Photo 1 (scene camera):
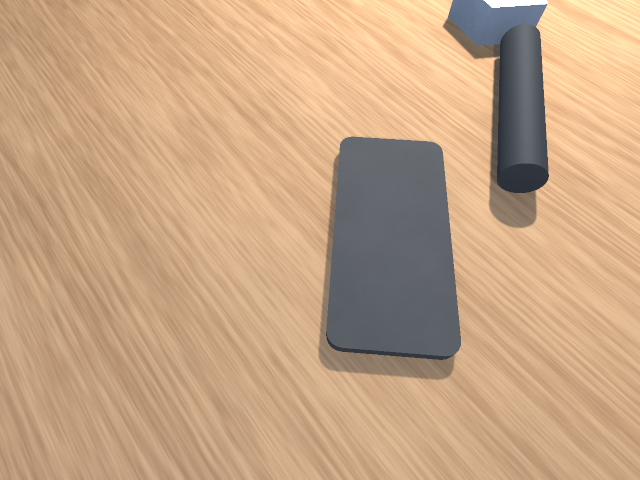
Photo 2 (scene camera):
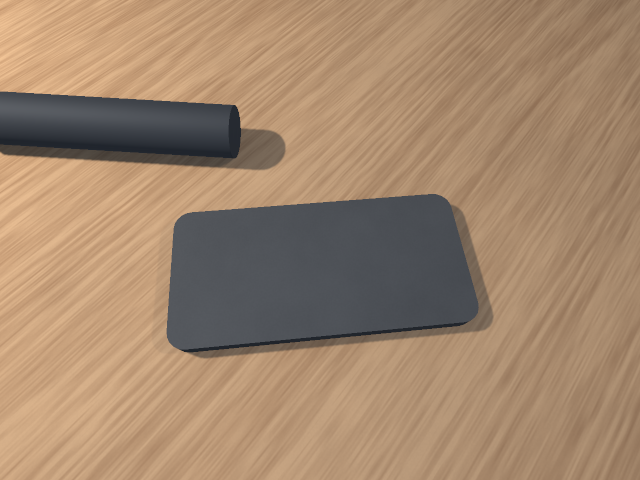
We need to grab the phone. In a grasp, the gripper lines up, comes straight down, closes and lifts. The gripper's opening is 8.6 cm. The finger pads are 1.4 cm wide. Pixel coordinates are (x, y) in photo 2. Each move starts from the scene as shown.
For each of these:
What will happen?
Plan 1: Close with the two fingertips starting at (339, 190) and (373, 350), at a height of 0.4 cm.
It's held firmly, and lifts cleanly.
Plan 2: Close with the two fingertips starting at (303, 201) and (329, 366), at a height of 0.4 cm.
It's held firmly, and lifts cleanly.
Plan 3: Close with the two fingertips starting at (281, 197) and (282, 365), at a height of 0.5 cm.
It's held firmly, and lifts cleanly.
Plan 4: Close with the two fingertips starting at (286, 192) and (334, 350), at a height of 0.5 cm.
It's held firmly, and lifts cleanly.
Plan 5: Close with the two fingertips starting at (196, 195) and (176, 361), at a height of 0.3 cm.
It's held firmly, and lifts cleanly.
